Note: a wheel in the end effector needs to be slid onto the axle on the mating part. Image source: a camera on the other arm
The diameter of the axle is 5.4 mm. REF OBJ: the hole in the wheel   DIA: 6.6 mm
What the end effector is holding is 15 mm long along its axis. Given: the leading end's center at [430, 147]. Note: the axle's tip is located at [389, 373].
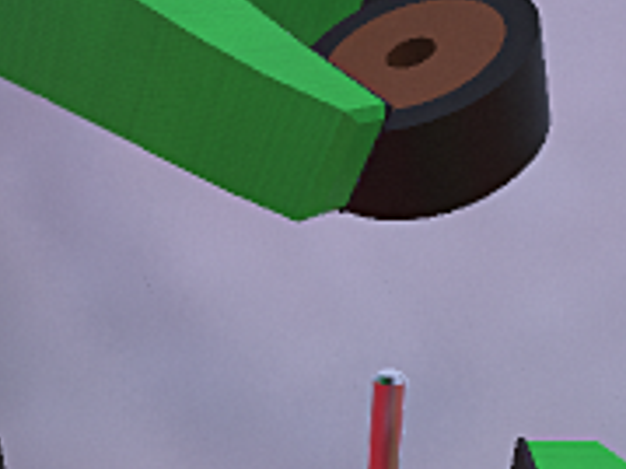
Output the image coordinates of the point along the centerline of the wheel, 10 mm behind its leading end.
[417, 84]
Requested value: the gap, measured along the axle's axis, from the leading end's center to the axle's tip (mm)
33.2
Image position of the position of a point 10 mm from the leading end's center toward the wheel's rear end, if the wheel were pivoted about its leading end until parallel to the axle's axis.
[436, 69]
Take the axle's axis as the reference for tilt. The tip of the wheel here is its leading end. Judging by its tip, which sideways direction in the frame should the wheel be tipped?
Left
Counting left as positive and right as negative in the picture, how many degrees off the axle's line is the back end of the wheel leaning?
14.0°
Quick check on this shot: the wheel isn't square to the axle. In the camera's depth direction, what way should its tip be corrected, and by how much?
Toward the camera, 28.3°
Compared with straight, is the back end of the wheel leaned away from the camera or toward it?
Toward the camera
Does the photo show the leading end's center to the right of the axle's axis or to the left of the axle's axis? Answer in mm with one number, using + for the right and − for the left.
3.5
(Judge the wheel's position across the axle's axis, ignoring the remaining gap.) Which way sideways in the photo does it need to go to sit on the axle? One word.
left
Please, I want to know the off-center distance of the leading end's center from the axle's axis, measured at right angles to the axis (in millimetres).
3.6
